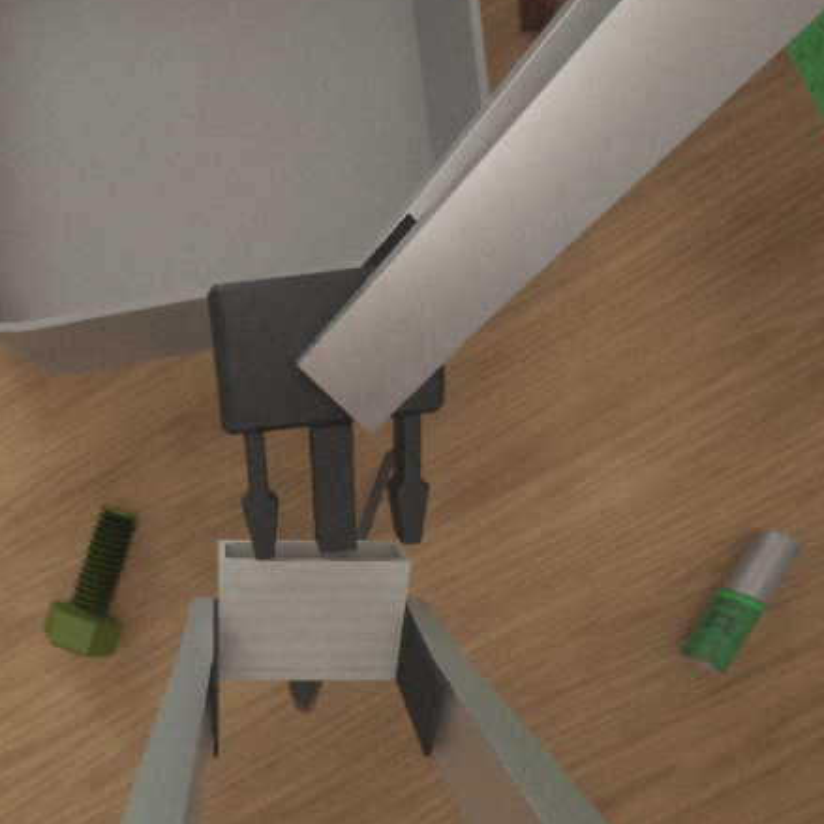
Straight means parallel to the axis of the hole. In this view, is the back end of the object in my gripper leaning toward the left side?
Yes
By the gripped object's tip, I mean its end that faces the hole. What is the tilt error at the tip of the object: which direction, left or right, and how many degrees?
Right, 7°
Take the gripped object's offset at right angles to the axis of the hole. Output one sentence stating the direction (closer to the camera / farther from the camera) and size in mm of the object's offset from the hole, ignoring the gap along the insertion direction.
The object is 4.9 mm closer to the camera.
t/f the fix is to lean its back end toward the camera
true
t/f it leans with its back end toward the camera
false
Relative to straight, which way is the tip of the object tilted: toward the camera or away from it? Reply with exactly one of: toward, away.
toward
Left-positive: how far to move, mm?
4.3 mm
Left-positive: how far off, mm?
-4.3 mm
